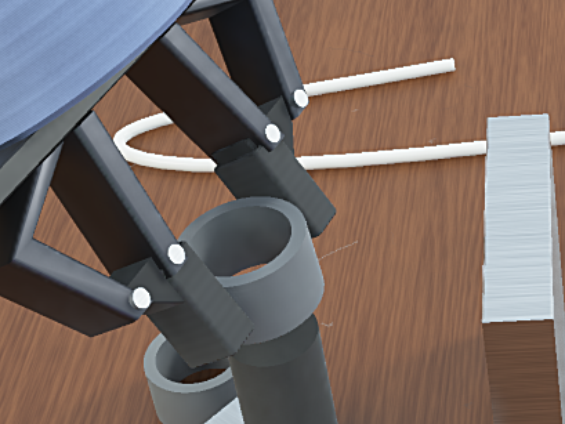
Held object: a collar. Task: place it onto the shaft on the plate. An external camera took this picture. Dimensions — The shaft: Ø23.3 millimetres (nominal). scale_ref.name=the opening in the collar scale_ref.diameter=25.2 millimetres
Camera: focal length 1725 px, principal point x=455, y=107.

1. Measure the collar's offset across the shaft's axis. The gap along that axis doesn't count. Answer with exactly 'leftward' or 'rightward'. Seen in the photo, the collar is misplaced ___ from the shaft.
leftward
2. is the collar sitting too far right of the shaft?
no
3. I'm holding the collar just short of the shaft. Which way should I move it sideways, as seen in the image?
Right.
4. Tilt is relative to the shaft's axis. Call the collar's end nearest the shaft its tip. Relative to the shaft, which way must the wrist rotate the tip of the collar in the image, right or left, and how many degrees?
Left, 5 degrees
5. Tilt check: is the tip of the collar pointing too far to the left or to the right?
right
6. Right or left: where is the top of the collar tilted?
left
